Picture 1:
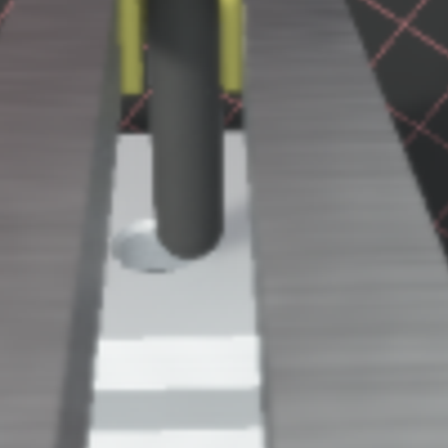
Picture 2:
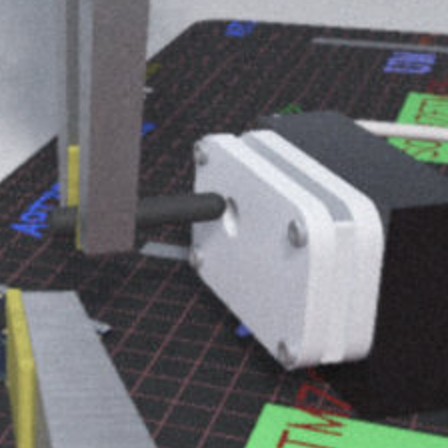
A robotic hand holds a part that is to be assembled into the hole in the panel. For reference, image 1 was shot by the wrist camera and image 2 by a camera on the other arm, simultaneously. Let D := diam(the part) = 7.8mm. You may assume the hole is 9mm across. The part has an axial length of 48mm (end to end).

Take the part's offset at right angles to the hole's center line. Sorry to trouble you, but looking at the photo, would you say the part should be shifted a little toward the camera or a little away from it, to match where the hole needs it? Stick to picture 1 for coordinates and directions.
away
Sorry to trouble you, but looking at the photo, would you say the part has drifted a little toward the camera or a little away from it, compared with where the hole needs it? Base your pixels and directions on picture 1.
toward
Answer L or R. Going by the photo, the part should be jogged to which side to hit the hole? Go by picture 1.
L
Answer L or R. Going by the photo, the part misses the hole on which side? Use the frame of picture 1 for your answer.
R
